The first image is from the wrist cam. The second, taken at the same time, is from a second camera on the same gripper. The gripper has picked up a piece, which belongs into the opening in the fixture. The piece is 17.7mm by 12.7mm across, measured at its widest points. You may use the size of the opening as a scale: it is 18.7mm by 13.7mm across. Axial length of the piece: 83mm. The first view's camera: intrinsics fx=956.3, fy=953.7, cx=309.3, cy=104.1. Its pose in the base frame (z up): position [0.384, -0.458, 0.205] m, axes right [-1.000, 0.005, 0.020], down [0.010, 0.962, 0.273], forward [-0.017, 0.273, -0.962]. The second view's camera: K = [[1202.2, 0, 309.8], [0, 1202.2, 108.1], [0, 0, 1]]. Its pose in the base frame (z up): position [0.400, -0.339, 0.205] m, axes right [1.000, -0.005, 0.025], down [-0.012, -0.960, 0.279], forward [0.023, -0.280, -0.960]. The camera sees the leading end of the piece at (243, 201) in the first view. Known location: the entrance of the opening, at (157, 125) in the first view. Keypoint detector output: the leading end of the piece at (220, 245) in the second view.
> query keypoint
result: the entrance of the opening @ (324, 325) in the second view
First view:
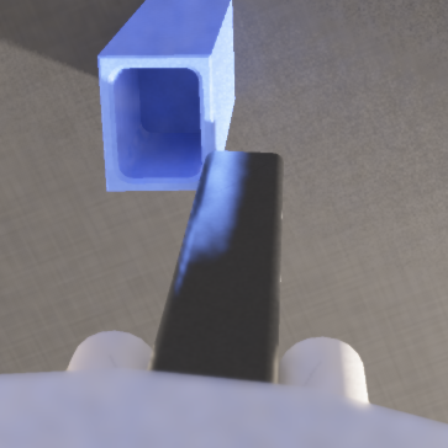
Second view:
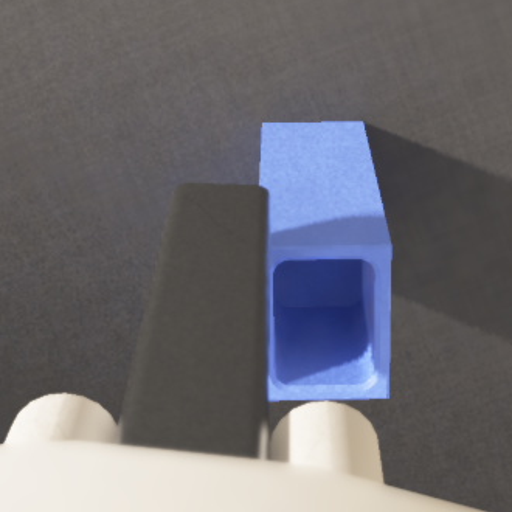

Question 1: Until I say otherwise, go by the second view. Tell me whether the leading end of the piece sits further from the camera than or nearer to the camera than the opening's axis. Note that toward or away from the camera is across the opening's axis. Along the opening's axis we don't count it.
nearer
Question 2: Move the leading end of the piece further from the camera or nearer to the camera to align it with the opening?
further
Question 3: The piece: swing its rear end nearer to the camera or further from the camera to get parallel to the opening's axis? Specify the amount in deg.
0°
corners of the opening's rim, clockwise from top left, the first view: (111, 69), (198, 68), (202, 178), (118, 179)
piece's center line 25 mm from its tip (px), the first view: (234, 267)
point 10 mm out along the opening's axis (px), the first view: (148, 144)
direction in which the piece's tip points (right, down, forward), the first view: [-0.02, -0.27, 0.96]
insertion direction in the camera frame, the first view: [-0.02, -0.27, 0.96]
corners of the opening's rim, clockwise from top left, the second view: (272, 262), (375, 260), (374, 386), (274, 388)
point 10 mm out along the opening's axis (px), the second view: (327, 361)
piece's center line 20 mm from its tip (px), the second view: (212, 314)
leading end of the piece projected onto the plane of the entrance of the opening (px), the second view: (220, 239)
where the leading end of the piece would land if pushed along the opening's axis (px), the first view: (243, 197)
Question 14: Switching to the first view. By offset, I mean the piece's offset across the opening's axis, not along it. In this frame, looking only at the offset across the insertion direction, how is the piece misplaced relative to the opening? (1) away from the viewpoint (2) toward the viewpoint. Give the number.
1
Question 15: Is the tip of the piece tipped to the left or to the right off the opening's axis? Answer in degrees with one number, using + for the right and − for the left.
0
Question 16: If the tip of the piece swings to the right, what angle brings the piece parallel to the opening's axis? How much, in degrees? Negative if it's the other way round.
0
